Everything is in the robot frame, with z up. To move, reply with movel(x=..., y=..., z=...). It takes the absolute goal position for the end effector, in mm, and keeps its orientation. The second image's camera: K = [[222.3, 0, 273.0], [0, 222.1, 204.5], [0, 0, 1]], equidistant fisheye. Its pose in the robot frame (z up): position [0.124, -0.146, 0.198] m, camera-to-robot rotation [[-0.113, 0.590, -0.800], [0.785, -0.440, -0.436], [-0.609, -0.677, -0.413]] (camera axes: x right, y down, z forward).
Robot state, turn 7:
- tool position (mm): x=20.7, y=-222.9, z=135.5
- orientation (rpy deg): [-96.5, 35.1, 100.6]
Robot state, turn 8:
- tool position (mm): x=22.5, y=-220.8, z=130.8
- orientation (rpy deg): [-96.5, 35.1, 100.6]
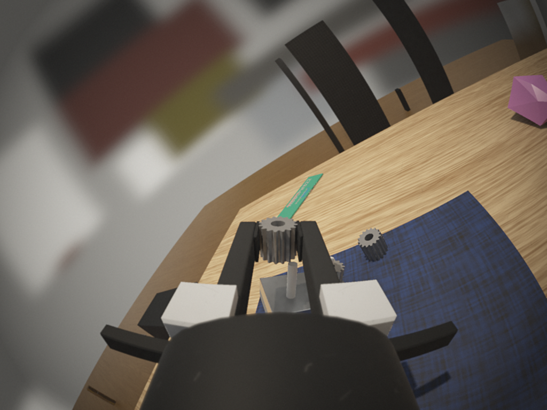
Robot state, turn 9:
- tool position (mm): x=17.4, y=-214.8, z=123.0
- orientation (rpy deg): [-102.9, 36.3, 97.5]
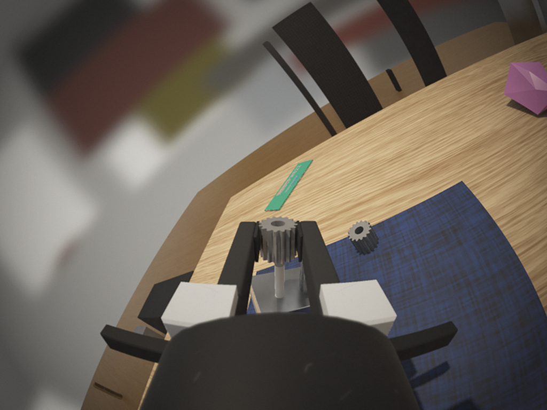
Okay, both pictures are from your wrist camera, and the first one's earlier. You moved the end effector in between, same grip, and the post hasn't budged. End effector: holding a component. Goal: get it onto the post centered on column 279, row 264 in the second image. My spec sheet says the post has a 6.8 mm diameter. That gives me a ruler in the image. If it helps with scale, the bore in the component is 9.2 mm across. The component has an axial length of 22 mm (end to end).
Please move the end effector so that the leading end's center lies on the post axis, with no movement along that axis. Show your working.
Now at x=17.4, y=-214.8, z=123.0
Move by x=0.3, y=0.6, z=-0.3
x: 17.4 + 0.3 = 17.7
y: -214.8 + 0.6 = -214.2
z: 123.0 - 0.3 = 122.7
Answer: movel(x=17.7, y=-214.2, z=122.7)

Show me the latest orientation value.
[-102.9, 36.3, 97.5]

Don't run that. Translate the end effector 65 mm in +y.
movel(x=17.4, y=-149.8, z=123.0)
